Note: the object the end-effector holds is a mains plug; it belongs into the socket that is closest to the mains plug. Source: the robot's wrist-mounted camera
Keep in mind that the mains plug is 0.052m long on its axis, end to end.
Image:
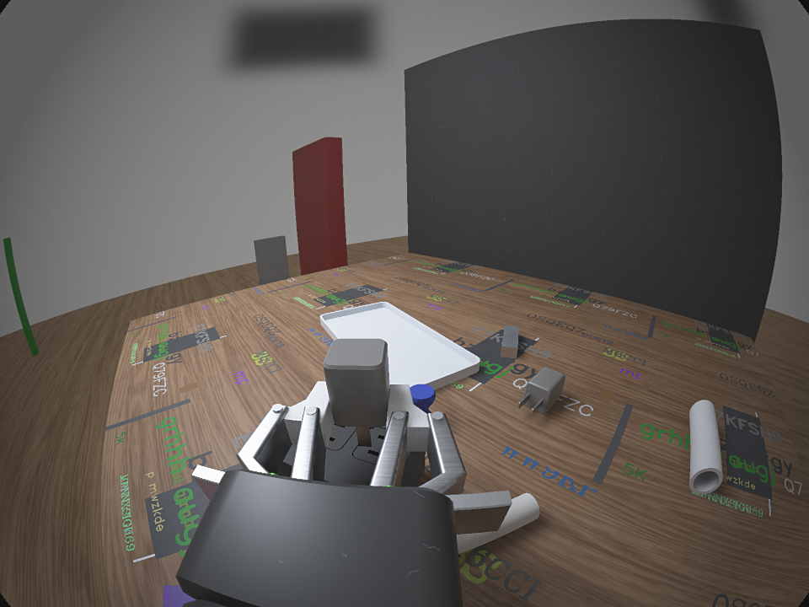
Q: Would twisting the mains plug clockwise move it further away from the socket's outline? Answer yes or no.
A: No

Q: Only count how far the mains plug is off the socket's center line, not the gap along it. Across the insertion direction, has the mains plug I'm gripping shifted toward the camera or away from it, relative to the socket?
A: It has shifted toward the camera.

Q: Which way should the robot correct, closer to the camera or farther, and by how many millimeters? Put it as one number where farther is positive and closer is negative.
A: +4.0 mm

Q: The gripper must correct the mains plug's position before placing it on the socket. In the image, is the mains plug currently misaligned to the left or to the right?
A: To the left

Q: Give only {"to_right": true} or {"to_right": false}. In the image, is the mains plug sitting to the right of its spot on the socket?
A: {"to_right": false}

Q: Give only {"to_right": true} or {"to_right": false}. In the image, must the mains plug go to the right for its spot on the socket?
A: {"to_right": true}

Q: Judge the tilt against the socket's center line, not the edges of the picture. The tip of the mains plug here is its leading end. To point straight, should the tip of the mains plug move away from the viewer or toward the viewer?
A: toward

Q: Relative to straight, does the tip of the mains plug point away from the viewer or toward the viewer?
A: away
